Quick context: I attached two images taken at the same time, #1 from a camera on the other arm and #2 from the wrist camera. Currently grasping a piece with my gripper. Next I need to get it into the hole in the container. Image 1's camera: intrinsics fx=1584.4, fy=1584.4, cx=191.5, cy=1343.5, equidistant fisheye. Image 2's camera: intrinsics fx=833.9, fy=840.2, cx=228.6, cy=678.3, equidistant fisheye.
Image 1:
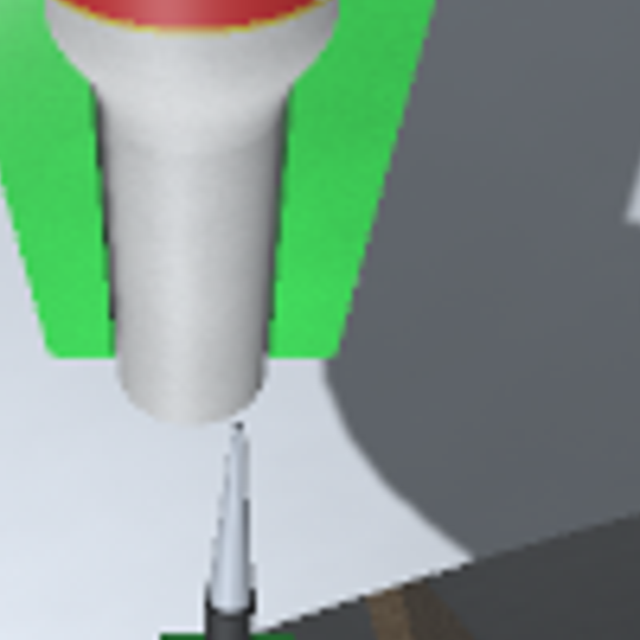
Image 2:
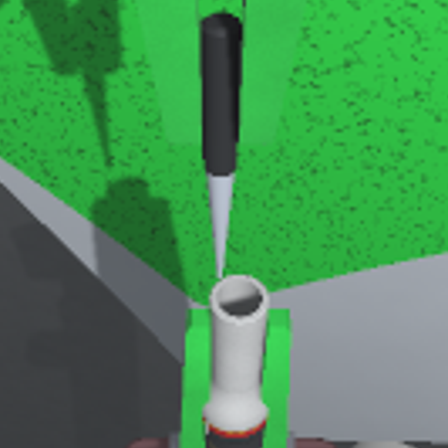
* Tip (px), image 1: (238, 426)
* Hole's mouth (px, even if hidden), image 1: (191, 368)
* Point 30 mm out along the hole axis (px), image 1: (191, 494)
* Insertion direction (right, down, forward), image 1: [0.00, 0.00, -1.00]
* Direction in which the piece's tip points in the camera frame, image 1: [0.00, 0.00, -1.00]
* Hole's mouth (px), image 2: (239, 297)
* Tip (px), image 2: (219, 276)
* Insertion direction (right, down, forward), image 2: [-0.01, 0.11, 0.99]
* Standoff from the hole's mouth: 12 mm
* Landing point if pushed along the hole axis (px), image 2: (219, 299)
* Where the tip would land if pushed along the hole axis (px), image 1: (241, 373)

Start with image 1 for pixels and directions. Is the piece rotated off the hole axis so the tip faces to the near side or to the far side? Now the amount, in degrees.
0°

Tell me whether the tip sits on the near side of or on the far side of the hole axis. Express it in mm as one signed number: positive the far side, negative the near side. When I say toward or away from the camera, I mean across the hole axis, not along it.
0

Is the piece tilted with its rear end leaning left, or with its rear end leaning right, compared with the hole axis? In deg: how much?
0°

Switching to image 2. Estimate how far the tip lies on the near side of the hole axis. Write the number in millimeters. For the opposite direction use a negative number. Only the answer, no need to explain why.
+1

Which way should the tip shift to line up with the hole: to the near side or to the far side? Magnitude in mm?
Far side, 1 mm
